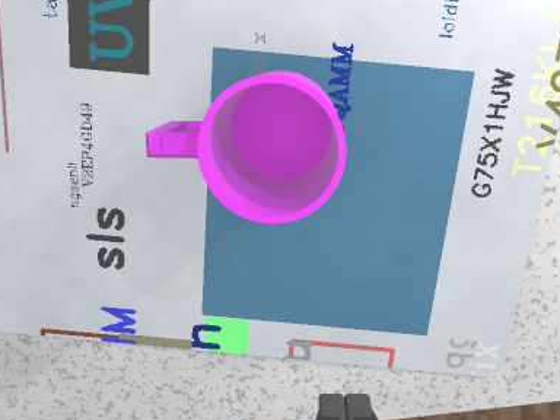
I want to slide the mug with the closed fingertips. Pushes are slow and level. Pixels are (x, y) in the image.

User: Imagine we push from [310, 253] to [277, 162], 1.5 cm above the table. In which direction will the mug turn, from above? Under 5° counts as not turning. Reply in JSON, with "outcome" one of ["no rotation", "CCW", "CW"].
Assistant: {"outcome": "no rotation"}
